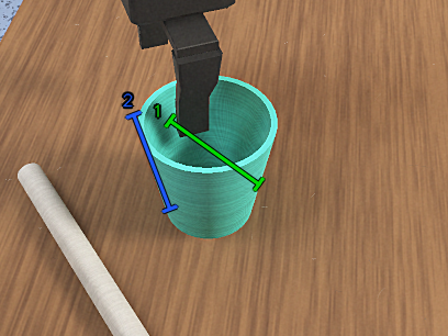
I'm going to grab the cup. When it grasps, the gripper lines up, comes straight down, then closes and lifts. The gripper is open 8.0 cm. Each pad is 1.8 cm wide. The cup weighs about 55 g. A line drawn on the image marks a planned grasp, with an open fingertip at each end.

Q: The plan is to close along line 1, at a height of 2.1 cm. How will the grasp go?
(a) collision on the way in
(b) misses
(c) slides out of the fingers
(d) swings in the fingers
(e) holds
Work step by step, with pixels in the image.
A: Open fingertips: (170, 120) and (258, 184)
Way in: a finger hits the cup at (274, 116).
Answer: a
